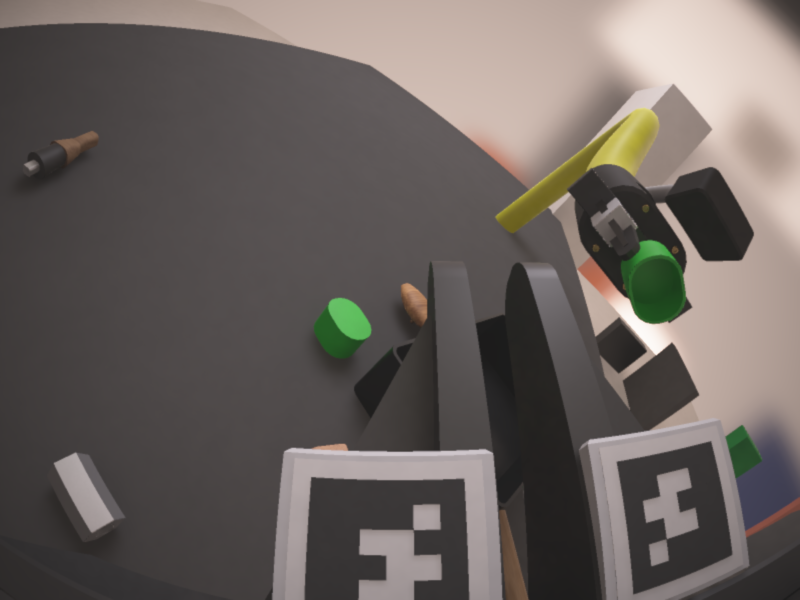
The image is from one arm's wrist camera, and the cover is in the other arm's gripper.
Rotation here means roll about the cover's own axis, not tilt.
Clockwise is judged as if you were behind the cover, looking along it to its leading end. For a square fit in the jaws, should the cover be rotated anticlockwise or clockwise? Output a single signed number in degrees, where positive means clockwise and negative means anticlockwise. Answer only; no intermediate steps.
23
